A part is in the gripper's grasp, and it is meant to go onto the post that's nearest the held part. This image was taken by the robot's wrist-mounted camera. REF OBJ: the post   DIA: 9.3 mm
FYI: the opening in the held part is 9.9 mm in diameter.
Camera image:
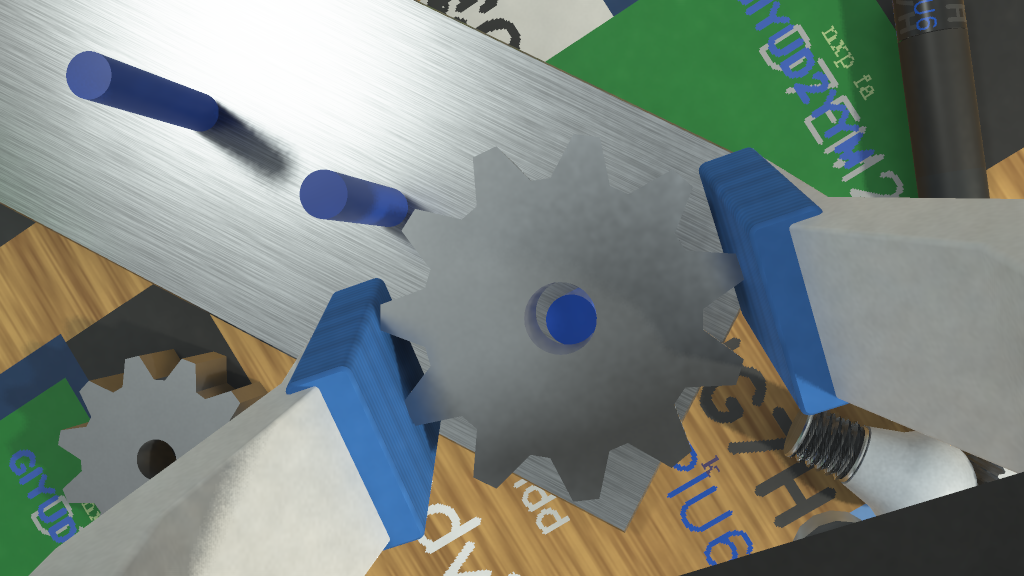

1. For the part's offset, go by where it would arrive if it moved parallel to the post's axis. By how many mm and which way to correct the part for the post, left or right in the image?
1.3 mm left
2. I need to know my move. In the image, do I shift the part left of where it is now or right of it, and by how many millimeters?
Left of it, 1.3 mm
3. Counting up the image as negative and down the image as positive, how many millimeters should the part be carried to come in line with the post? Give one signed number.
+3.0 mm
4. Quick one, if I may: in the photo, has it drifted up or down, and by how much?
Up, 3.0 mm
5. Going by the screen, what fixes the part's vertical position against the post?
Bring it lower
